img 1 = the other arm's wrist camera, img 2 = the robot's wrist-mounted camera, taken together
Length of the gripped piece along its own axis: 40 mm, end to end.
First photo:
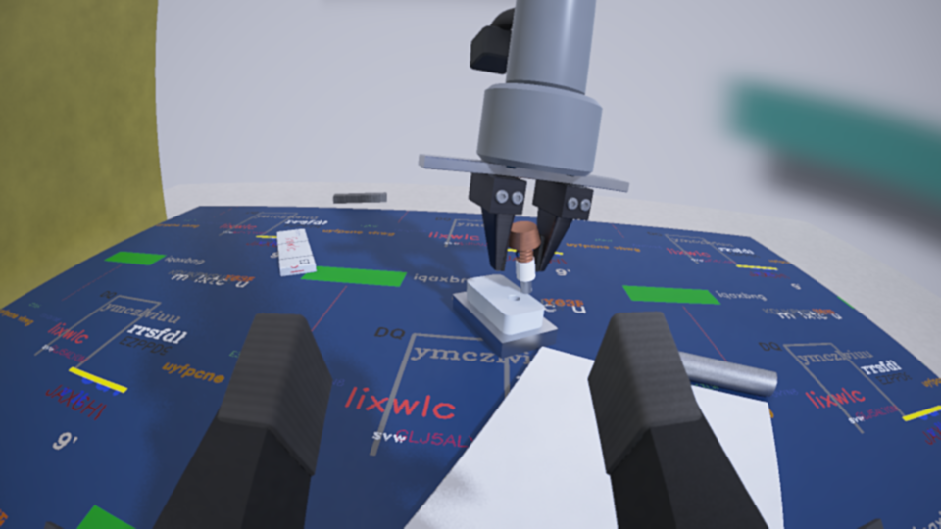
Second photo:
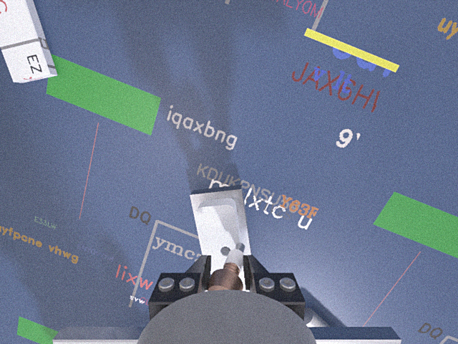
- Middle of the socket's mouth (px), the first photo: (514, 297)
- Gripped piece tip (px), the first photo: (526, 291)
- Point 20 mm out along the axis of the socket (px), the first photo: (517, 264)
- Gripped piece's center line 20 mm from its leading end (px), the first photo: (524, 260)
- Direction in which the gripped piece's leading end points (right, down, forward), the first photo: [0.12, 0.87, 0.48]
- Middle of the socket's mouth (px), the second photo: (225, 251)
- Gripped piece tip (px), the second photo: (240, 246)
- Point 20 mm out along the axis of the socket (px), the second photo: (221, 272)
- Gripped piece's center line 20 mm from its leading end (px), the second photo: (232, 268)
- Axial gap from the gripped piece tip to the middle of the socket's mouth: 0.8 mm
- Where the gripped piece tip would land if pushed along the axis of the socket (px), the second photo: (240, 245)
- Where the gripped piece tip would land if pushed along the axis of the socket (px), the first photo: (526, 292)
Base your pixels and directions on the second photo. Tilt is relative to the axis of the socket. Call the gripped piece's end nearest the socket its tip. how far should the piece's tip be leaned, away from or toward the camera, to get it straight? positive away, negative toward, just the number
+5.5°
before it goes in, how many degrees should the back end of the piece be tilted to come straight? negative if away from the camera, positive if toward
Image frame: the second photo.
+5.5°
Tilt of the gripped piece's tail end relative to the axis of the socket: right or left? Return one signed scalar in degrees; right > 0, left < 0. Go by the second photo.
-10.3
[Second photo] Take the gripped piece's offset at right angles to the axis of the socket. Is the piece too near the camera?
Yes
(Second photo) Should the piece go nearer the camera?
No
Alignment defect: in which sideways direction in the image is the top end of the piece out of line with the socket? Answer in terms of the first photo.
Left
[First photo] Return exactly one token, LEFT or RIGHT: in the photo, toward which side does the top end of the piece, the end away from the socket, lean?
LEFT
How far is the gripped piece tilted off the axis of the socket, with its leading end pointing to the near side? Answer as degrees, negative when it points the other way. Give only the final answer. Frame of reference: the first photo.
-8.7
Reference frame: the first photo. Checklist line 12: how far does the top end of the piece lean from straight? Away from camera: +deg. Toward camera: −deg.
-8.7°
